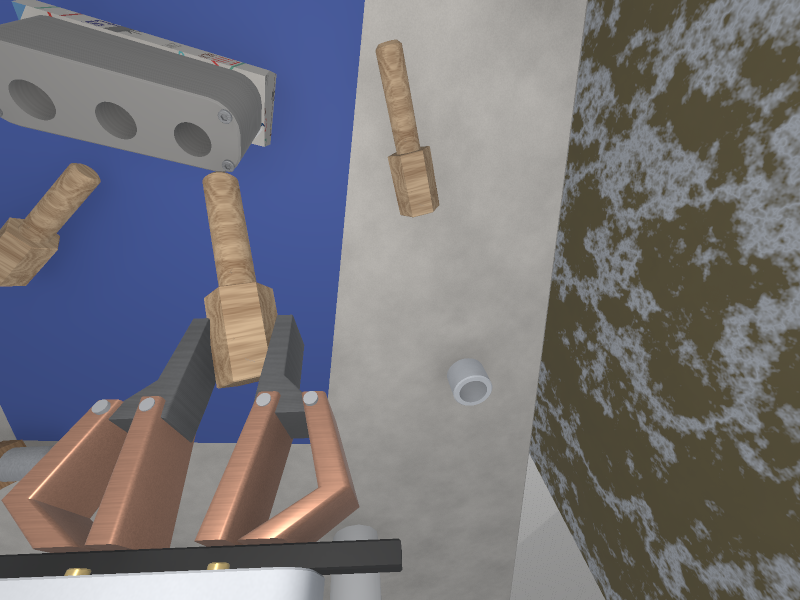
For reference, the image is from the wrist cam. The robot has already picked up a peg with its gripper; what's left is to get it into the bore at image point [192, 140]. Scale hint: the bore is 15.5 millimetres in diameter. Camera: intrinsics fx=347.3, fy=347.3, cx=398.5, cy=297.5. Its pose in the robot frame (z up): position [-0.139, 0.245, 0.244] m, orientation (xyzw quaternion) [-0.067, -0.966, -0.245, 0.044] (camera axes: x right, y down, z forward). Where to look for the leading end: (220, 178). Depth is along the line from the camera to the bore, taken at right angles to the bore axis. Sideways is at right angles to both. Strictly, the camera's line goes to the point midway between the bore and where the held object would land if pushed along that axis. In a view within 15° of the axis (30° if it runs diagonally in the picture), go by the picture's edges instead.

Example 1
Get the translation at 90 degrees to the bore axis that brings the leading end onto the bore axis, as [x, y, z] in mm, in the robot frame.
[9.0, -14.3, 3.5]
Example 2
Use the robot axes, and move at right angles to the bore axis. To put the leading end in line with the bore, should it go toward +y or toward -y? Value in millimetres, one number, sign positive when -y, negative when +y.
14.3
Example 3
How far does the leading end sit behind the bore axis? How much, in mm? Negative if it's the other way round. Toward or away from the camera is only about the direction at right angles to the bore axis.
1.6
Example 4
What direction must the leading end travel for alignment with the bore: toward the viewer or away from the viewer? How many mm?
toward, 1.6 mm
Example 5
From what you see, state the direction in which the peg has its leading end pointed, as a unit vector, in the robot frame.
[0.10, -0.75, -0.65]
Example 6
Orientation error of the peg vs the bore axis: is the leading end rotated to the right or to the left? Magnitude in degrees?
left, 32 degrees
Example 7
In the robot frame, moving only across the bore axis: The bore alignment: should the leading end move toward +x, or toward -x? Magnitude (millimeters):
+x, 9.0 mm
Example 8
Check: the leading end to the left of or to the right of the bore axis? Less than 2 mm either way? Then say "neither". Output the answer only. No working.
right
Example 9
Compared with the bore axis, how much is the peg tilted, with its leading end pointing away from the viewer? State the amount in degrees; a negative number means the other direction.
-10
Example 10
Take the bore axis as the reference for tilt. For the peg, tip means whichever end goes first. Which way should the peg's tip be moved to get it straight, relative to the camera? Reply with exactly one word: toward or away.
away
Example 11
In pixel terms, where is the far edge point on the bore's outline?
(184, 151)
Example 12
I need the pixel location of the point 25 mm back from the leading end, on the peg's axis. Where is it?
(228, 227)
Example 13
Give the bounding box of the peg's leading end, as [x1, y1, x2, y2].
[206, 171, 233, 185]
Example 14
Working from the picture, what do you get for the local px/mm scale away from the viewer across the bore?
1.8
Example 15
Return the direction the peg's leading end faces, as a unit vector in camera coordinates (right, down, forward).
[-0.25, -0.94, 0.21]
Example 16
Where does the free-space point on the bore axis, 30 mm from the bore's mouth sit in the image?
(164, 171)
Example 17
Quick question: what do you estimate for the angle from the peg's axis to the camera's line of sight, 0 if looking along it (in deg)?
56 degrees
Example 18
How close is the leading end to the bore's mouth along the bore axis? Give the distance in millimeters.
9.2 mm
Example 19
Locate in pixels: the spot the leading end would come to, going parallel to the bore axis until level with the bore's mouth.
(226, 169)
